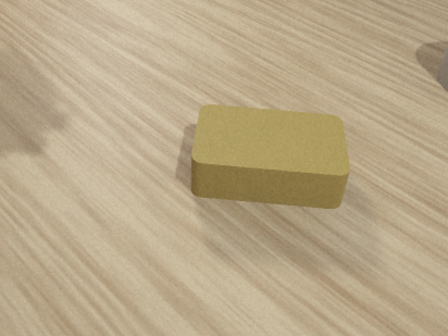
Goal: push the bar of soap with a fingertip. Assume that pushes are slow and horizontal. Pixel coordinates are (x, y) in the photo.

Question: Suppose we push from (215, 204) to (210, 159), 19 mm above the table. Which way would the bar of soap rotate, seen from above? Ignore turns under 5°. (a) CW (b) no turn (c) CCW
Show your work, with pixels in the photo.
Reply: In the photo, it goes mostly up.
The center of mass is at (268, 154). Projected to the push's height, it's at (269, 147).
The push's line passes left of the center of mass.
Pushing up, left of the center of mass, turns it clockwise.
Answer: a
